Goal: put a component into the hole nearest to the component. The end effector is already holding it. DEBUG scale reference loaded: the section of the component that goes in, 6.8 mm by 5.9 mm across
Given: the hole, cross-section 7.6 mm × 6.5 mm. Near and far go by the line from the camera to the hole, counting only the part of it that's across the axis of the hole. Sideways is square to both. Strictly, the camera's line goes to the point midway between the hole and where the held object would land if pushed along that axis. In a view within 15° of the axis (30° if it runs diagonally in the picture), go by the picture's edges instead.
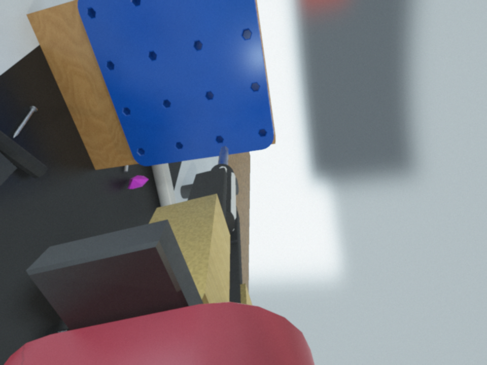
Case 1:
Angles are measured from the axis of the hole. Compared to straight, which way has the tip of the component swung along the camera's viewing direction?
Away from the camera
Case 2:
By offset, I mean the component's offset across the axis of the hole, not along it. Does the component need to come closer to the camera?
No.
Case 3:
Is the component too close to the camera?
Yes.
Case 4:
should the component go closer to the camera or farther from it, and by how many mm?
farther from the camera, 8 mm
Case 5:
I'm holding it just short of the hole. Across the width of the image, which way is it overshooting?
To the right.
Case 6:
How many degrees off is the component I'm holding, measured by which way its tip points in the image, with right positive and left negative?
-7°
